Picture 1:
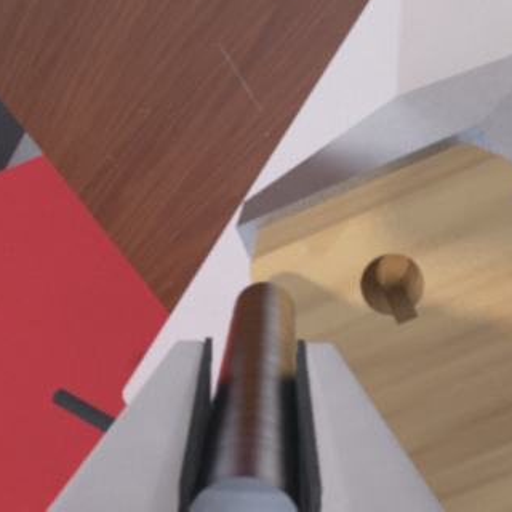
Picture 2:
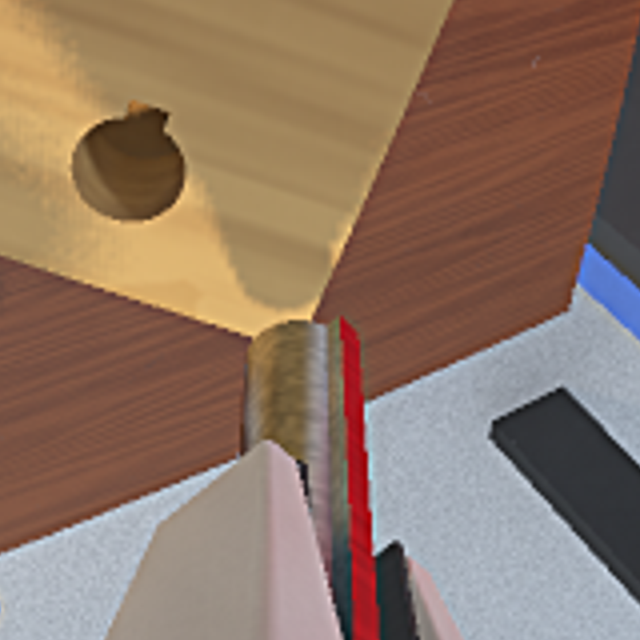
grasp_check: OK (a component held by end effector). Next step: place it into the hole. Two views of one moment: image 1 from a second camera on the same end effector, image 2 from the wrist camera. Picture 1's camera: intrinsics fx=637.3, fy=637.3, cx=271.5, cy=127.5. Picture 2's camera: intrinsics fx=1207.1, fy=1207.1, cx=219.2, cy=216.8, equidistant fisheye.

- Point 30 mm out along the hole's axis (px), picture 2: [86, 319]
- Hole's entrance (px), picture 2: [128, 170]
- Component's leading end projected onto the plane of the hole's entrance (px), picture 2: [297, 303]
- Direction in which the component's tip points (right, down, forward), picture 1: [0.02, -0.09, 1.00]
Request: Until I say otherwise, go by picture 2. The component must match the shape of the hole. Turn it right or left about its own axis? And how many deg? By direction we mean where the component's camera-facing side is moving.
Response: Left, 26°
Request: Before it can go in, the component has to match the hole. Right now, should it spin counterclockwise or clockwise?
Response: counterclockwise
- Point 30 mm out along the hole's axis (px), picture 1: [424, 351]
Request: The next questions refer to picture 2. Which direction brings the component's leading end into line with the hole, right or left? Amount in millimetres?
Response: Left, 20.6 mm
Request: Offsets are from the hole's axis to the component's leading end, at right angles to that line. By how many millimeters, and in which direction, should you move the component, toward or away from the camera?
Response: 14.1 mm toward the camera
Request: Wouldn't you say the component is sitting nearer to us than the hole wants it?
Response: No
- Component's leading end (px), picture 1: [264, 311]
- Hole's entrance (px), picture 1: [392, 284]
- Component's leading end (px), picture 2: [297, 364]
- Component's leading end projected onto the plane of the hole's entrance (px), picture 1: [266, 288]
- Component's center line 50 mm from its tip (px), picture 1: [246, 498]
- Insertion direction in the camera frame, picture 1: [0.02, -0.09, 1.00]
